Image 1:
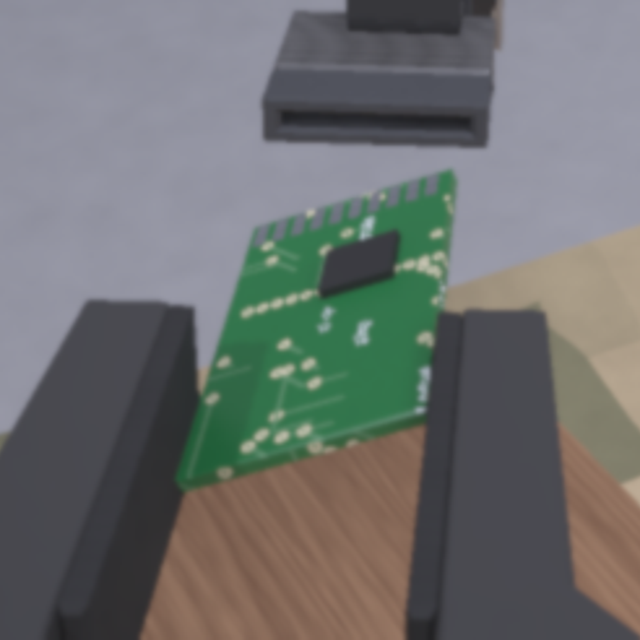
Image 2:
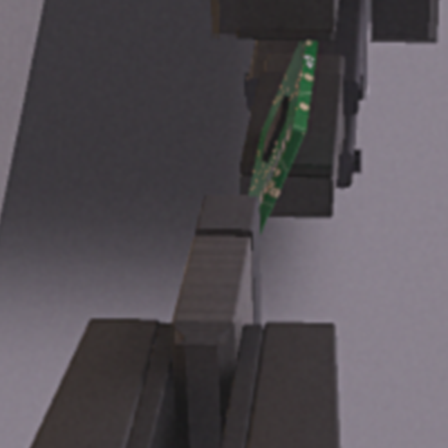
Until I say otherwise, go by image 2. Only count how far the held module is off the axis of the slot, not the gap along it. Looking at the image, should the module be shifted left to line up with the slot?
Yes
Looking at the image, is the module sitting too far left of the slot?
No
